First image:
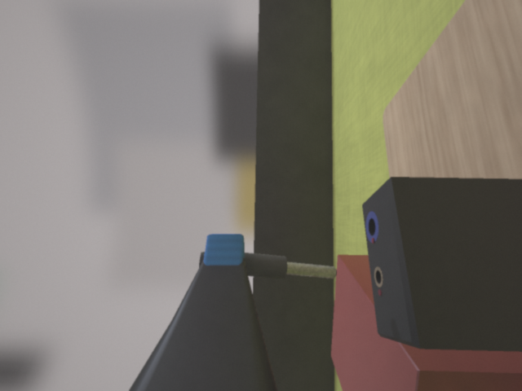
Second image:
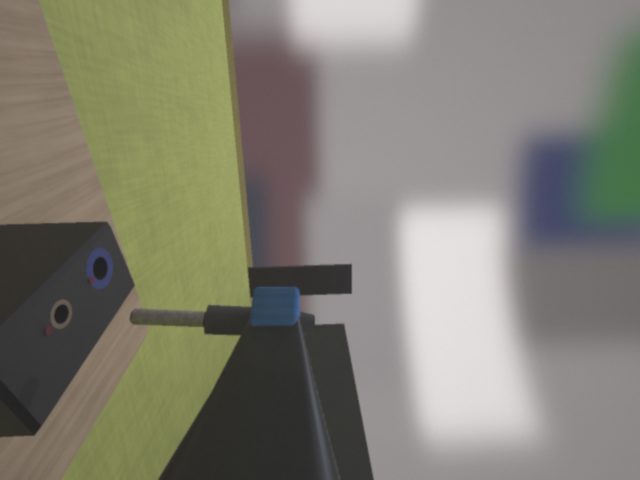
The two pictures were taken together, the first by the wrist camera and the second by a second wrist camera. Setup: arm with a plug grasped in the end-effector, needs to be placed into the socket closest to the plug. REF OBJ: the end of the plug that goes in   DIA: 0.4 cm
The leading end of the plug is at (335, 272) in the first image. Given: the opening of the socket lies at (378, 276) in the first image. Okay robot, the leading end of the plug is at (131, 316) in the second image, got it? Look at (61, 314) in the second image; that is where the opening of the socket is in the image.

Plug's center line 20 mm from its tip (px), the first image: (278, 267)
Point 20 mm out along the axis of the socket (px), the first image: (321, 275)
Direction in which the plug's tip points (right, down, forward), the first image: [0.98, 0.13, 0.12]
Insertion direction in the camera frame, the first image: [1.00, 0.02, -0.01]
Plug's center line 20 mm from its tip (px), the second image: (215, 319)
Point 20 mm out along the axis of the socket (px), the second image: (145, 311)
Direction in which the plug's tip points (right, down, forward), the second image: [-0.98, -0.08, -0.16]
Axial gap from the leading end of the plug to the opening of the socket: 15.7 mm
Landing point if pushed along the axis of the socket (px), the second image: (67, 318)
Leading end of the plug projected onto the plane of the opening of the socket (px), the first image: (381, 273)

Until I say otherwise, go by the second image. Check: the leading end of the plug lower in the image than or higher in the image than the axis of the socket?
Lower

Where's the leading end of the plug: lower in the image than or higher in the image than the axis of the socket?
Lower

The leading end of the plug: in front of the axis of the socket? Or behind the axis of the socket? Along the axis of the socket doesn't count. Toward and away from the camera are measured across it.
Behind

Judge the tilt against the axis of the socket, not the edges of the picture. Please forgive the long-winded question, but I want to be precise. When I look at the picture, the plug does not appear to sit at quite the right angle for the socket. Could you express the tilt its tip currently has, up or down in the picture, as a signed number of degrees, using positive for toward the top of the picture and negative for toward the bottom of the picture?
+5°

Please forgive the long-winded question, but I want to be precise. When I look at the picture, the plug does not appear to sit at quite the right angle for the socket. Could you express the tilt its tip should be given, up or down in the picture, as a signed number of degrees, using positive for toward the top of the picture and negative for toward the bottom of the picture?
-5°

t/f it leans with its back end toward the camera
false

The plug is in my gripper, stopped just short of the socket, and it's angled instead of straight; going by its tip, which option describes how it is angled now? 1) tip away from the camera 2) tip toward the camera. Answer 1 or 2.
2
